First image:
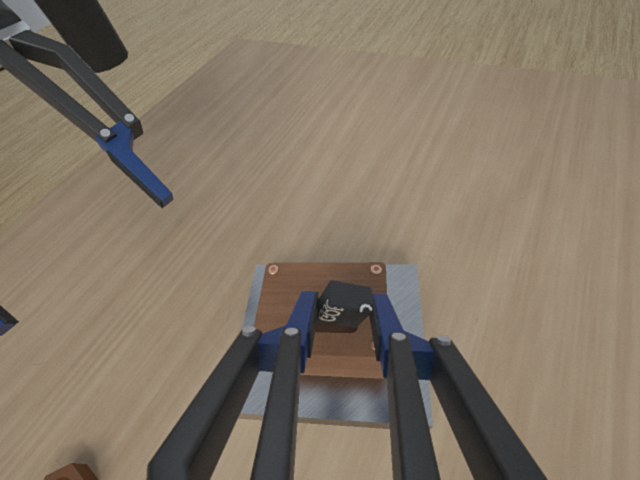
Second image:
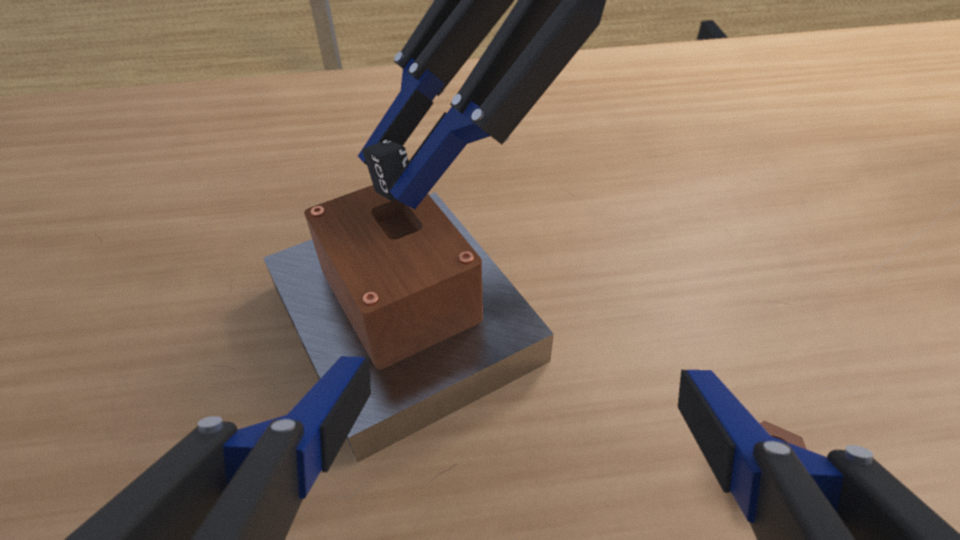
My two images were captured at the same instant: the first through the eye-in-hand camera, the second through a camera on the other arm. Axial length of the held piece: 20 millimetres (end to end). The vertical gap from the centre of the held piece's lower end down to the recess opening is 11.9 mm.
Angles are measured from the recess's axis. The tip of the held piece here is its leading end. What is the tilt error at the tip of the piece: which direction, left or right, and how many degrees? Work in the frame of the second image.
Right, 7°
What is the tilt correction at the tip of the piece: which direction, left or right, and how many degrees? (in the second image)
Left, 7°
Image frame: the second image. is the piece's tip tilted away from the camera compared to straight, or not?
no
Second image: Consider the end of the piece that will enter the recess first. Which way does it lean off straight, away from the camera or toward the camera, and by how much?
Toward the camera, 22°
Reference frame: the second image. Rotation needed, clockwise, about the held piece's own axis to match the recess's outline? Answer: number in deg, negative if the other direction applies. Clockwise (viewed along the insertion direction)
1
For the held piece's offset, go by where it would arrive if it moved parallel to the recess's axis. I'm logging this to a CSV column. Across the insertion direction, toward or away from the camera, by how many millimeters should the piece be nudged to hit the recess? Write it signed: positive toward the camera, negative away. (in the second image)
3.4
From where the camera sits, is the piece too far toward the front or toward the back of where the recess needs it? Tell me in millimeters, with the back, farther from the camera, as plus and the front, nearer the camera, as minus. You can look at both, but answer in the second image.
+3.4 mm
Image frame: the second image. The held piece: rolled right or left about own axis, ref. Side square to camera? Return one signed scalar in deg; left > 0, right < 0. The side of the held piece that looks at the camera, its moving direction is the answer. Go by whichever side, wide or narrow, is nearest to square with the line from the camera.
-17
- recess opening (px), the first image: (334, 317)
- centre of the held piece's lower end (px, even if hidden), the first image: (337, 312)
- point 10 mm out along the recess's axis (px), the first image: (332, 309)
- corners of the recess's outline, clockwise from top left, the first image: (313, 302), (358, 303), (357, 333), (310, 332)
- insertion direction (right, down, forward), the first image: [0.13, 0.59, 0.80]
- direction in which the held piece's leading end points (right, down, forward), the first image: [-0.26, 0.54, 0.80]
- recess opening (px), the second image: (396, 218)
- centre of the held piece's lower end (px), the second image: (396, 192)
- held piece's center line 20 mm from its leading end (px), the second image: (382, 147)
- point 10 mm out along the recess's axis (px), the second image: (393, 201)
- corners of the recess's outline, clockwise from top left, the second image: (368, 209), (401, 197), (425, 228), (390, 241)
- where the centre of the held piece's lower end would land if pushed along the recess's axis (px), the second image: (399, 213)
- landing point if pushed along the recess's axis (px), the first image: (339, 322)
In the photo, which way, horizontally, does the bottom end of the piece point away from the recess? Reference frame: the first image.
Left
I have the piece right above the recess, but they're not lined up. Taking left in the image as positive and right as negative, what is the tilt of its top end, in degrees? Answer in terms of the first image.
-22°
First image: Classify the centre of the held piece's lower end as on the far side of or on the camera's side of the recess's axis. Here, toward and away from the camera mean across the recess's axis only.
camera's side
